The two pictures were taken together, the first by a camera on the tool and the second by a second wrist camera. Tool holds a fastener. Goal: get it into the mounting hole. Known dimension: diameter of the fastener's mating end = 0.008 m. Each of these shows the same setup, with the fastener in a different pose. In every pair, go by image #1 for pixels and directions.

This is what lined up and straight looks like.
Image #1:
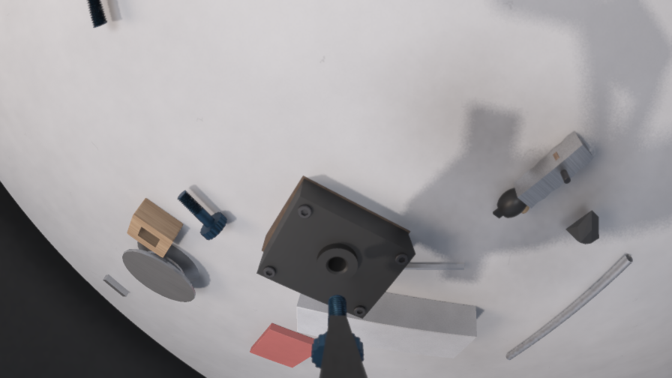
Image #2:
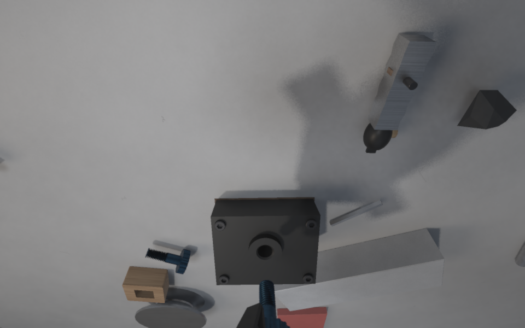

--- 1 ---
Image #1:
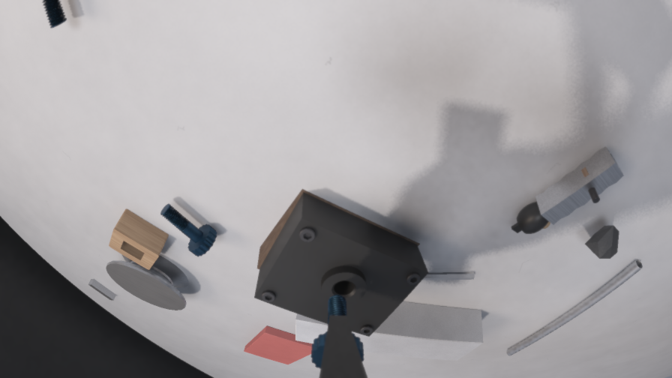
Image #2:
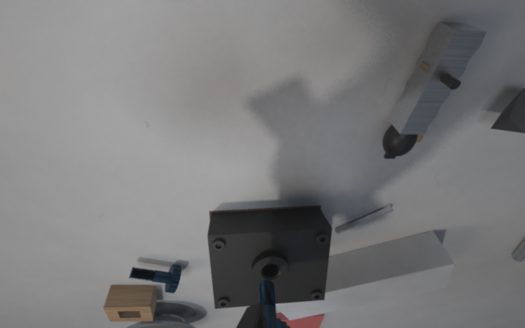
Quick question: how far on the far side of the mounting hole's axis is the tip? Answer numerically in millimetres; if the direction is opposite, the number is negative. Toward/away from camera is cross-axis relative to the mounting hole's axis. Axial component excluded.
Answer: -1

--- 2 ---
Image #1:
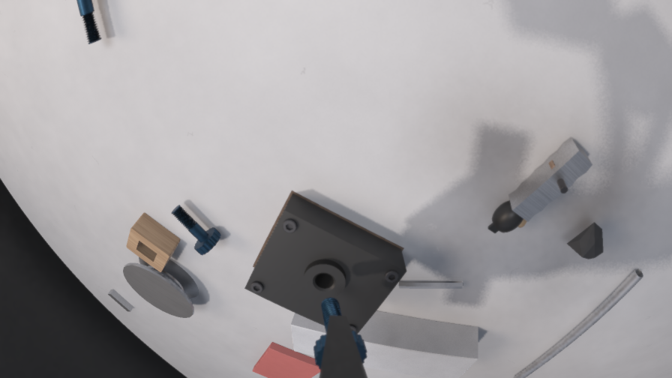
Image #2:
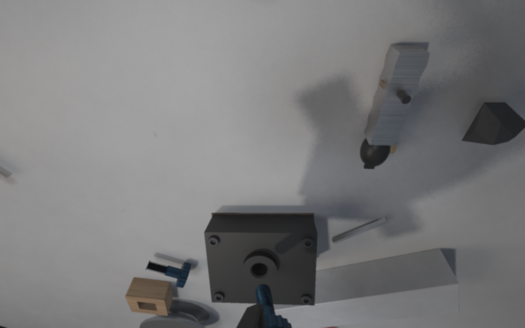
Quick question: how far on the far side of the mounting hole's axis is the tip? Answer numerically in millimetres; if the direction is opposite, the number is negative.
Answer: -2

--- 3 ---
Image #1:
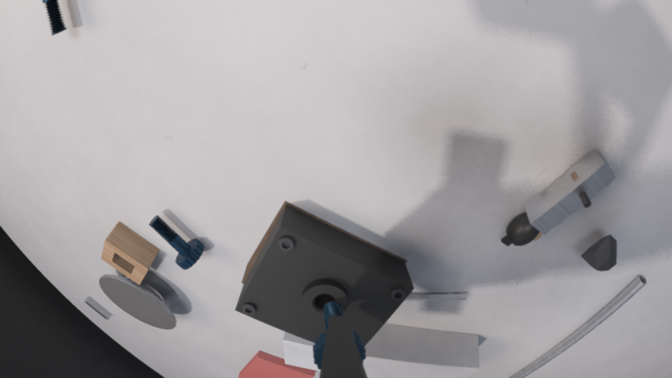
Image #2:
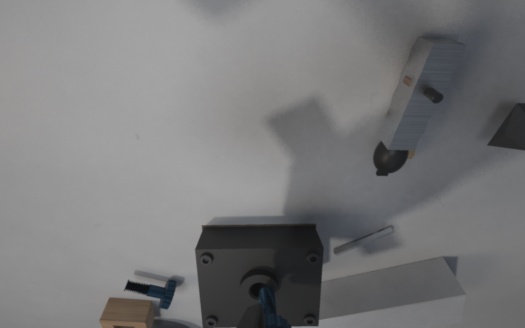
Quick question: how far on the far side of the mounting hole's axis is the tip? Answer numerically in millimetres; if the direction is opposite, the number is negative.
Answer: 2
